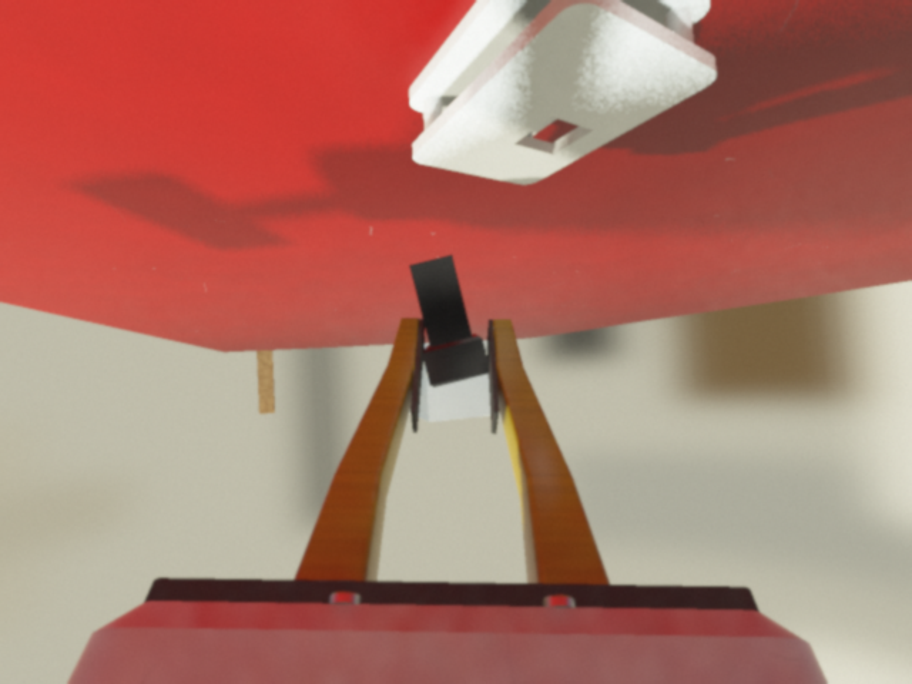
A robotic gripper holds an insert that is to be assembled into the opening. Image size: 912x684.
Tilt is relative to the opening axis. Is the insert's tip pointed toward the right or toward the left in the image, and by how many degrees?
Toward the left, 10°
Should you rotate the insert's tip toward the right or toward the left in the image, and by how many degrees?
Toward the right, 10°
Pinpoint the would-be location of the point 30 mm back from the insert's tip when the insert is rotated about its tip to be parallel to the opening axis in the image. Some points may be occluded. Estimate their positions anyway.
(437, 360)
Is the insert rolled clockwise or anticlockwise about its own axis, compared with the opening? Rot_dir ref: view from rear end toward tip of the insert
Anticlockwise
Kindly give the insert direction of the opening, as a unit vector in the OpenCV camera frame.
[-0.06, -1.00, 0.05]
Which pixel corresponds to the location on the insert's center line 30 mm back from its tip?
(455, 356)
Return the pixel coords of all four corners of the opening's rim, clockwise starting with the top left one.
(513, 144), (551, 116), (593, 130), (553, 154)
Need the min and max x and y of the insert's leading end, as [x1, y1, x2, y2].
[408, 254, 452, 269]
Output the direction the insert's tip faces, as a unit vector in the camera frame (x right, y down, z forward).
[-0.24, -0.97, -0.06]
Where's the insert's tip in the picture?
(431, 262)
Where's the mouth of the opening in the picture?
(552, 137)
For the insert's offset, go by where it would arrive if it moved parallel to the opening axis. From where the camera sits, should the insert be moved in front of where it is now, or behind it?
in front
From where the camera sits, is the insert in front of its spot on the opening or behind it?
behind
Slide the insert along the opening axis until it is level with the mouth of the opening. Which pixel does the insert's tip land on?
(426, 187)
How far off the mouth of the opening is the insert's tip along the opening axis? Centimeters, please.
2.34 cm
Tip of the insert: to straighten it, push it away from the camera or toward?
Away
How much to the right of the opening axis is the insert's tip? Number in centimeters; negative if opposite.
-3.54
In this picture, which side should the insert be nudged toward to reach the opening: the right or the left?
It should be nudged toward the right.
